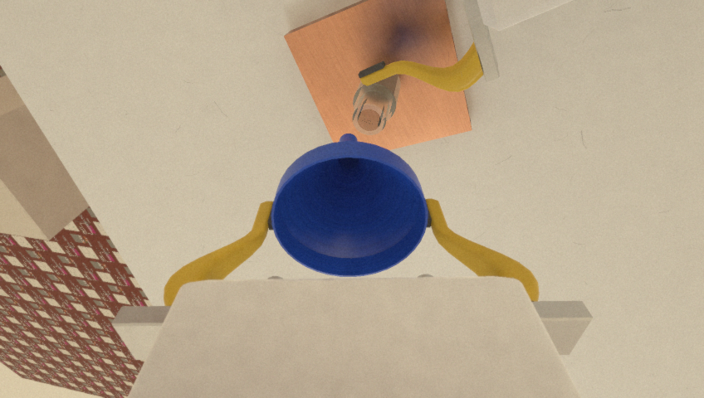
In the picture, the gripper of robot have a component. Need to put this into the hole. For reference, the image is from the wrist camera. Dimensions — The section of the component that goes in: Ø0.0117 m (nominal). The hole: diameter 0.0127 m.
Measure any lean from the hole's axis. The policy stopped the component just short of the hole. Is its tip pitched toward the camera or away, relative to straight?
Its tip is pitched away from the camera.

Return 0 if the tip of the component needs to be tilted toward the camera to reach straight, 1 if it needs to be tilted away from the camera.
0

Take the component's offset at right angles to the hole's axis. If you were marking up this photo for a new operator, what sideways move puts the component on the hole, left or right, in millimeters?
Right, 6.3 mm

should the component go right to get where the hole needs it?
yes

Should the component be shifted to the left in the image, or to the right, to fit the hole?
It should be shifted to the right.

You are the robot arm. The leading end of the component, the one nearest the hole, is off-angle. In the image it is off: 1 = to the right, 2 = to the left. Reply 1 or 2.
2

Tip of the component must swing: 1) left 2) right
2

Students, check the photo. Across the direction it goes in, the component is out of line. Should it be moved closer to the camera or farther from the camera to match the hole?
Closer

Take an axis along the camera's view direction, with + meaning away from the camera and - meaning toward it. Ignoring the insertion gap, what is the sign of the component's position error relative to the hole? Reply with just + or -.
+
